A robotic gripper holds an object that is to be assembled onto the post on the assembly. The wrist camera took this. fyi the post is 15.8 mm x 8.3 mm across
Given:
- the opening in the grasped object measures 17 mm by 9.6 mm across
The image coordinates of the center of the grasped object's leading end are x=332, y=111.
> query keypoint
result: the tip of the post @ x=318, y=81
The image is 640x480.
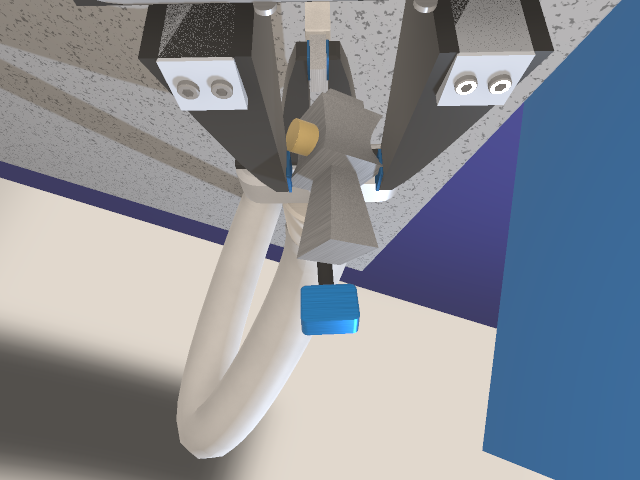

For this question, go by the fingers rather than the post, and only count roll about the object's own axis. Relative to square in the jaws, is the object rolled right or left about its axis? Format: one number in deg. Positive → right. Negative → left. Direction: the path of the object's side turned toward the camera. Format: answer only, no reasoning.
+30
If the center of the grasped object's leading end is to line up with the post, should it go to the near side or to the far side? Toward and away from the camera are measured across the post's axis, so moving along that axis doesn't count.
Far side
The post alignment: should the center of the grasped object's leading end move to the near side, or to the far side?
Far side
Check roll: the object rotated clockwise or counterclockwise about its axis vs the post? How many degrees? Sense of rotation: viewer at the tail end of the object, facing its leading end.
Clockwise, 30°
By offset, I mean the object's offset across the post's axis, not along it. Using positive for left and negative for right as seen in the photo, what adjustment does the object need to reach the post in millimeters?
+6.6 mm
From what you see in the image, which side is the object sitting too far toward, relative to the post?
The right
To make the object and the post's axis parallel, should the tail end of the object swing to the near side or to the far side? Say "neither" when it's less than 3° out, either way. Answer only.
neither
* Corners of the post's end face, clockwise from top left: x=309, y=69, x=326, y=69, x=326, y=91, x=310, y=92
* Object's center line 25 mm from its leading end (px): x=333, y=157
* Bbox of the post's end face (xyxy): [309, 69, 326, 92]
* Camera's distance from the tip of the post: 21.5 cm
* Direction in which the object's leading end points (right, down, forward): [-0.01, -0.94, 0.33]
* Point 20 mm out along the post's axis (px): x=318, y=112
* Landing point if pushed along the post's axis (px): x=331, y=67
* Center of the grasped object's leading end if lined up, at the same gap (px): x=319, y=123
